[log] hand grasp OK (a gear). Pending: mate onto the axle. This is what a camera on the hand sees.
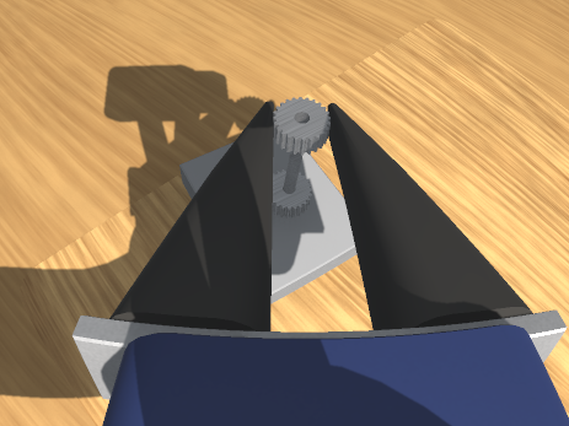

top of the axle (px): (295, 156)
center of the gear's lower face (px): (300, 132)
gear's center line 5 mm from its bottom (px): (301, 125)
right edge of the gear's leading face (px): (325, 136)
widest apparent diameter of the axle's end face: 13 px
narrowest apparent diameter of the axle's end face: 11 px
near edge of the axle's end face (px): (294, 161)
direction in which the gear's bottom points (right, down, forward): [-0.02, 0.63, 0.78]
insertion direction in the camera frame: [-0.08, 0.62, 0.78]
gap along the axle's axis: 15.7 mm
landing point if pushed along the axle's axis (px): (295, 154)
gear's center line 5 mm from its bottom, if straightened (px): (302, 125)
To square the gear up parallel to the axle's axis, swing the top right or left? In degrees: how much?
3° right
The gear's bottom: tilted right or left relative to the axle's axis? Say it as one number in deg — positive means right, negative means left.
3
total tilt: 3°
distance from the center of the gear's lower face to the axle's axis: 1.0 mm
